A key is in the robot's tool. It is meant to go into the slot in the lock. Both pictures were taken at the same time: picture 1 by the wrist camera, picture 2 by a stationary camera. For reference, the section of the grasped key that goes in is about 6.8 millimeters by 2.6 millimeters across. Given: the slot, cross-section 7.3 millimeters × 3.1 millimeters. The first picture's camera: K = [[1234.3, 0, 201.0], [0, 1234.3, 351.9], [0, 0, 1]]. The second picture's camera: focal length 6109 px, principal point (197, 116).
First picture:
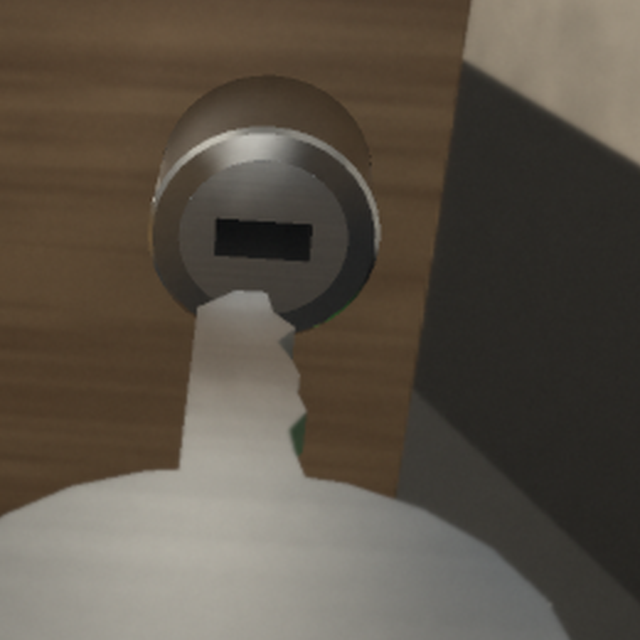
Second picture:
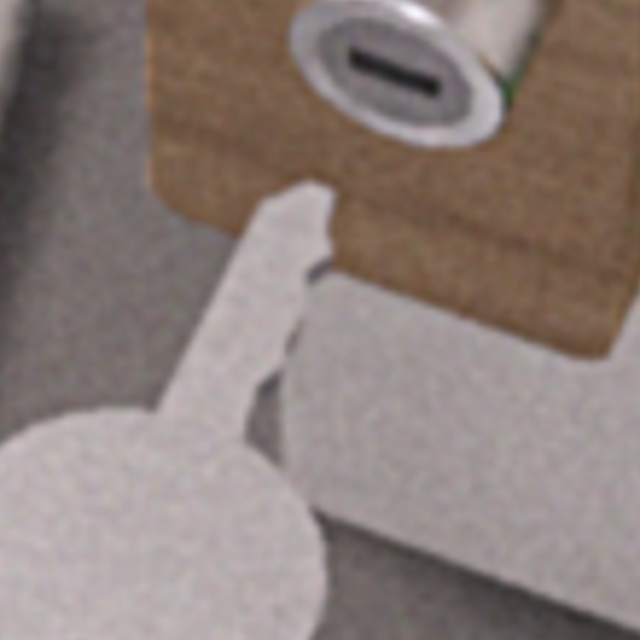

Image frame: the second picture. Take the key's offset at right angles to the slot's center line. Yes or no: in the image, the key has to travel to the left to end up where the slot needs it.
No
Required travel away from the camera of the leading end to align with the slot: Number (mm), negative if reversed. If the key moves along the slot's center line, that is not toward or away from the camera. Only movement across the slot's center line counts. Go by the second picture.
1
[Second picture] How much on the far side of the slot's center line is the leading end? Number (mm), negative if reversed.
-1
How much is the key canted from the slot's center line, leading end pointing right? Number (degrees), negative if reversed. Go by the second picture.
0
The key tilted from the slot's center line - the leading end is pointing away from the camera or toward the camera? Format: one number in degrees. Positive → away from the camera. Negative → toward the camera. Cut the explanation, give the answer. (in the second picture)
3
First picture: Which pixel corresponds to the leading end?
(249, 309)
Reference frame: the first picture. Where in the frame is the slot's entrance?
(263, 239)
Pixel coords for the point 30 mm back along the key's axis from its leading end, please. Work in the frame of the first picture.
(242, 591)
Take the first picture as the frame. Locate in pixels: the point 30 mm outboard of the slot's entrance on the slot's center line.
(251, 471)
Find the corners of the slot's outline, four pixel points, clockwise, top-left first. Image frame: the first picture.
(216, 217), (313, 224), (309, 261), (214, 255)
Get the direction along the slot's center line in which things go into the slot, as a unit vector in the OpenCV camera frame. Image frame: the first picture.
[0.06, -0.50, 0.86]
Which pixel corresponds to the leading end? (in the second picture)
(320, 197)
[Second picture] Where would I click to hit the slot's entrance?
(395, 73)
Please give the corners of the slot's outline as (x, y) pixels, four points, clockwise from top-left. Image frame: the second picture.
(350, 45), (441, 78), (440, 101), (349, 69)
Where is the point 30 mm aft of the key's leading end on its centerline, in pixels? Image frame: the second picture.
(161, 519)
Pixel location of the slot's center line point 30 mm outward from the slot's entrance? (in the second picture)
(234, 394)
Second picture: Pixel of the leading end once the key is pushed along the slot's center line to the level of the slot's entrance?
(387, 65)
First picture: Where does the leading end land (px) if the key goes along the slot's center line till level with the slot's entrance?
(254, 230)
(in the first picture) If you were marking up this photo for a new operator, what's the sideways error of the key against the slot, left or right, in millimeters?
Left, 1 mm
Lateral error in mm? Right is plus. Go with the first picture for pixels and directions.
-1 mm
